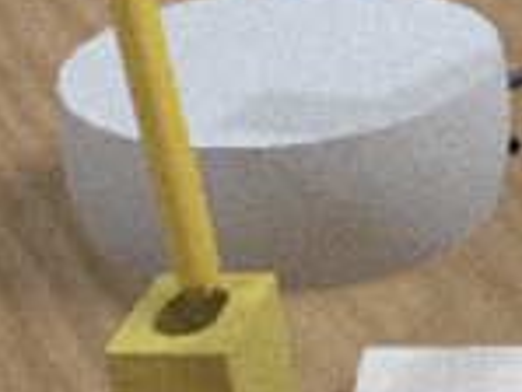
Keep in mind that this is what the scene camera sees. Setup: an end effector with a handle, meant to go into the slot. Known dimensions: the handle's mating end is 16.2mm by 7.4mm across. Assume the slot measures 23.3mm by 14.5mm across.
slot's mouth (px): x=191, y=311
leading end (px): x=202, y=291
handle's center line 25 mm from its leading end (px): x=176, y=183
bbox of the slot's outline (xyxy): [150, 287, 230, 336]
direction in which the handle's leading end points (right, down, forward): [0.23, 0.95, 0.23]
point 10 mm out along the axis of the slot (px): x=182, y=269
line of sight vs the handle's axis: 72 degrees
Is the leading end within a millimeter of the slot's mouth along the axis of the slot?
yes
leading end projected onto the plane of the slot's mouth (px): x=202, y=293
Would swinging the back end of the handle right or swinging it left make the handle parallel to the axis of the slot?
right
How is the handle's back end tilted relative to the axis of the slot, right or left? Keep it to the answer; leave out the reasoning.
left
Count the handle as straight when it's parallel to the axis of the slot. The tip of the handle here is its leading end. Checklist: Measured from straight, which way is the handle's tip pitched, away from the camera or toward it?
The tip is pitched 7° toward the camera.
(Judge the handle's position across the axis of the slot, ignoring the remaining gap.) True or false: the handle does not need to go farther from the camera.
True
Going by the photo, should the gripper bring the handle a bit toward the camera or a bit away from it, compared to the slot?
A bit toward the camera, 7.6 mm.
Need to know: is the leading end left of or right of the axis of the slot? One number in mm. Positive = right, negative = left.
+3.2
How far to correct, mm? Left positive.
3.2 mm
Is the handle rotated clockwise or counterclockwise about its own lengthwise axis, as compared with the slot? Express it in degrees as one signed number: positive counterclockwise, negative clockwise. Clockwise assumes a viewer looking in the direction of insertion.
+5
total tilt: 8 degrees
